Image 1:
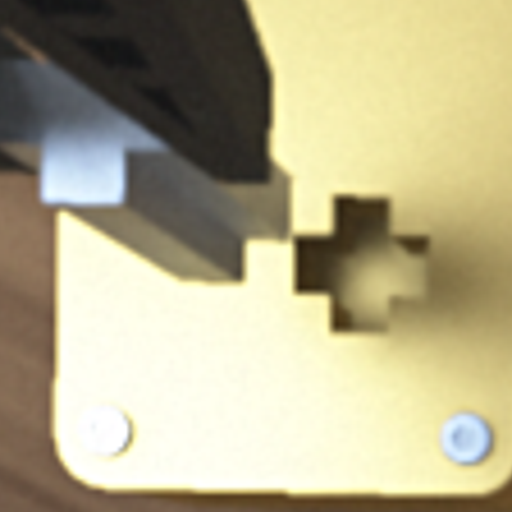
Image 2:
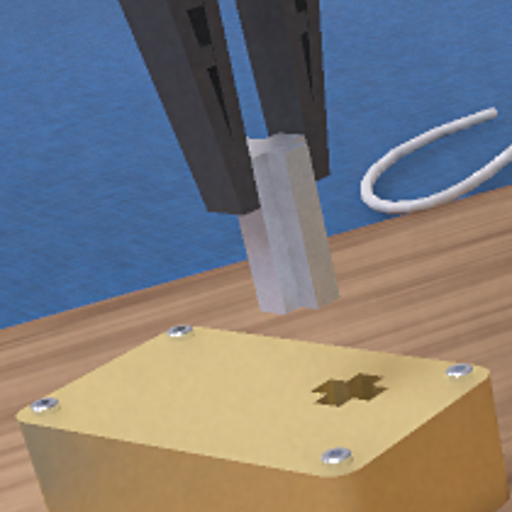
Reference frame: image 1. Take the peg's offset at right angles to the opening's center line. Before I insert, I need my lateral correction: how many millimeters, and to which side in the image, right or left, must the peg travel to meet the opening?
7.7 mm, right
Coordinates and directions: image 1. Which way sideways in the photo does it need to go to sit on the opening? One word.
right
